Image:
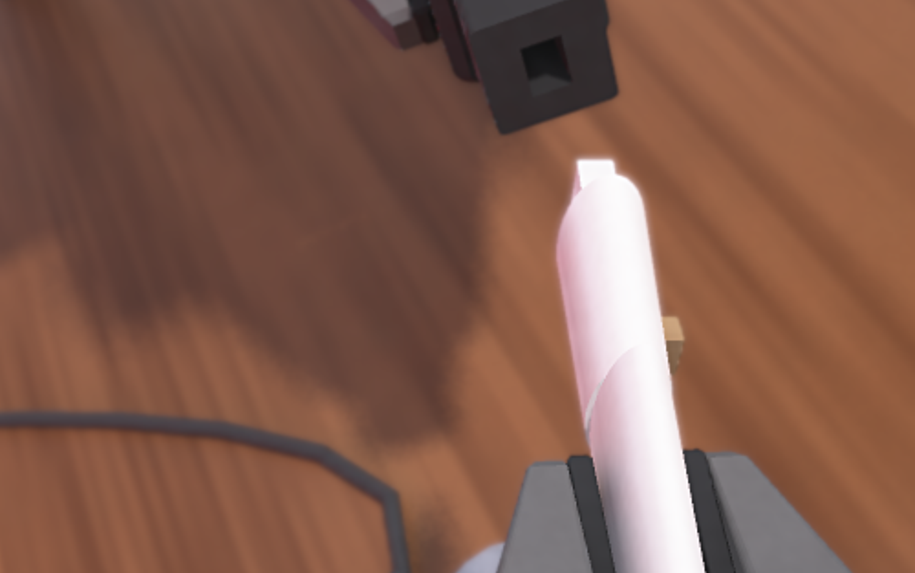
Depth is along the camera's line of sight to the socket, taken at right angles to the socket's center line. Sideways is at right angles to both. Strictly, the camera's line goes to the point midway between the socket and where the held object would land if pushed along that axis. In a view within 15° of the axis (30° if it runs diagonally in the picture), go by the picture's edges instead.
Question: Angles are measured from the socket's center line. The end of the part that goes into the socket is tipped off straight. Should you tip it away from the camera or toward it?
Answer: toward
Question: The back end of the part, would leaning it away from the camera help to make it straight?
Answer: Yes
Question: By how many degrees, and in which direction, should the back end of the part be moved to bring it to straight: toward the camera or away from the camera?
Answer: 5°, away from the camera
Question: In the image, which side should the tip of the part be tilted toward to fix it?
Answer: Left
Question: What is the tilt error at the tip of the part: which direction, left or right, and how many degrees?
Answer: Right, 10°
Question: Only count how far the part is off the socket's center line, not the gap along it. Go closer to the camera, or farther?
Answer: Closer.
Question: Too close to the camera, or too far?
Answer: Too far.
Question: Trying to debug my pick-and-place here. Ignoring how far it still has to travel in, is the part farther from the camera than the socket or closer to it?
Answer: Farther
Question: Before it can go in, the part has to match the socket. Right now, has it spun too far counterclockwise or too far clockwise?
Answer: clockwise
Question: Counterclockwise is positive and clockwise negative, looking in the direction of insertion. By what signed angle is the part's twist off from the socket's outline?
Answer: -16°
